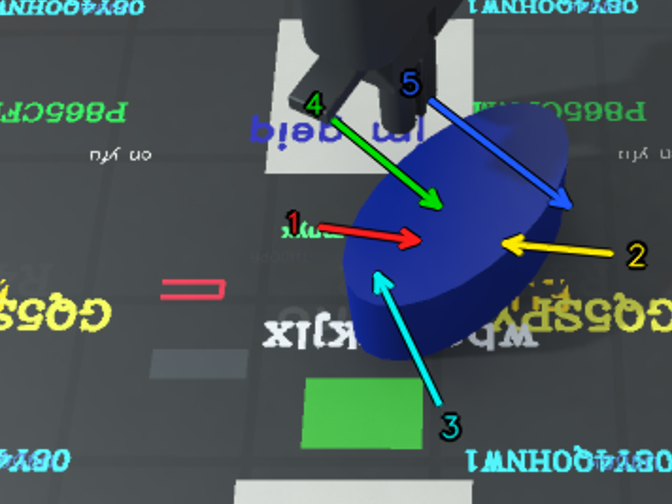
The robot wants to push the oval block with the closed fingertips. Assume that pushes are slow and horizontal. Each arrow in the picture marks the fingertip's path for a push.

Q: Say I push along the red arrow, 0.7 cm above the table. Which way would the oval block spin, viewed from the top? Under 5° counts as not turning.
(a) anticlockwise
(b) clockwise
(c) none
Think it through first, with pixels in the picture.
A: The push goes from (320, 227) to (417, 240).
In the picture, it goes mostly right.
The center of mass is at (459, 230). Projected to the push's height, it's at (459, 247).
The push's line passes through the center of mass.
Pushing right, through the center of mass, slides it with almost no turn.
Answer: c
